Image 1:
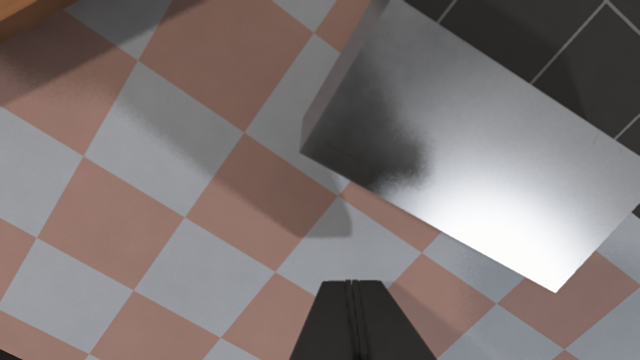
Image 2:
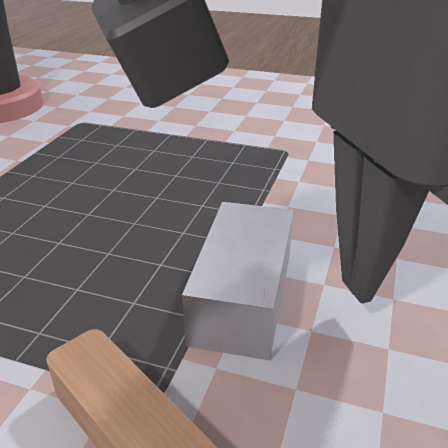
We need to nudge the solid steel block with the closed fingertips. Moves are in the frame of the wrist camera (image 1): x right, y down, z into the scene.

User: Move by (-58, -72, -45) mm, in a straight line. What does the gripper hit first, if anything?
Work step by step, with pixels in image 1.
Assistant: Path of the gripper's tip: (351, 286) to (109, 16)
Height above the table: 15 mm to 29 mm
Nothing is in the way.
Answer: Nothing
